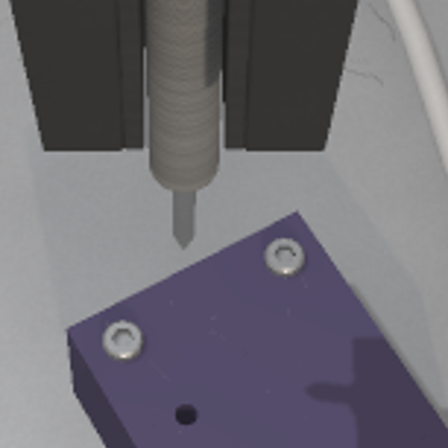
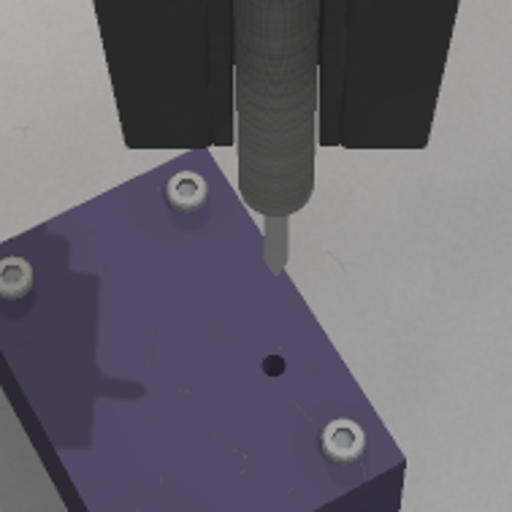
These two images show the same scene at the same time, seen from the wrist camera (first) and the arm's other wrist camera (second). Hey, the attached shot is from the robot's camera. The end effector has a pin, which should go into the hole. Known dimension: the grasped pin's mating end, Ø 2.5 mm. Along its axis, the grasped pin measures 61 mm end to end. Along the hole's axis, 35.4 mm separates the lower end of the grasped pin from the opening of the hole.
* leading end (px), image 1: [184, 248]
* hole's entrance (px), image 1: [186, 414]
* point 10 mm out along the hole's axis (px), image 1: [186, 383]
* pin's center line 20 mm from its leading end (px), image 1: [184, 161]
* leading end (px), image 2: [276, 275]
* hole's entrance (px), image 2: [273, 365]
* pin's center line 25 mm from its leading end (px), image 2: [276, 157]
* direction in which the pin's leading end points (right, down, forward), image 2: [0.00, 0.55, 0.83]
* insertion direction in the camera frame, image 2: [0.00, 0.55, 0.83]
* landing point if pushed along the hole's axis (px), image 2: [276, 408]
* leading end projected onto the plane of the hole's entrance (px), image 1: [184, 374]

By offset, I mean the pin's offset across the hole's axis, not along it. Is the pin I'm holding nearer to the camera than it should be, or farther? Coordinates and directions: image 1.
It's farther than it should be.

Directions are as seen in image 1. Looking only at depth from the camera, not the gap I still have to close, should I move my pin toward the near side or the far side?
Toward the near side.

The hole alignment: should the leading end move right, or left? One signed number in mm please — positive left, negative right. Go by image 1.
-0.3

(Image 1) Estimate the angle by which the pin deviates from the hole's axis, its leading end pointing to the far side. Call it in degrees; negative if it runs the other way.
0

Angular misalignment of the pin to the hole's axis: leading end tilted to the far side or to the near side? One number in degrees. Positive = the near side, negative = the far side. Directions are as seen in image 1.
0

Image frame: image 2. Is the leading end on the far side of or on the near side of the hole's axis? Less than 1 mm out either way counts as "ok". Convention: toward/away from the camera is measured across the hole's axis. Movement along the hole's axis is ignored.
near side
